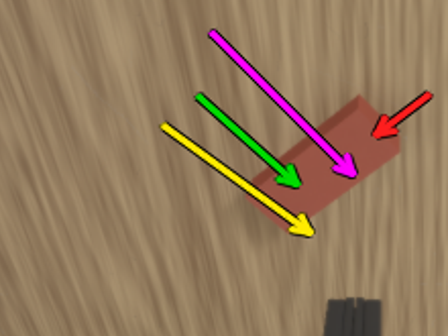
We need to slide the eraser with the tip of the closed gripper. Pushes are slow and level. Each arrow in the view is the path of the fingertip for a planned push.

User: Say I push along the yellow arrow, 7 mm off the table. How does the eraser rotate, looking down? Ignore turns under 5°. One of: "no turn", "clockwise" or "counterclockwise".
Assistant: counterclockwise
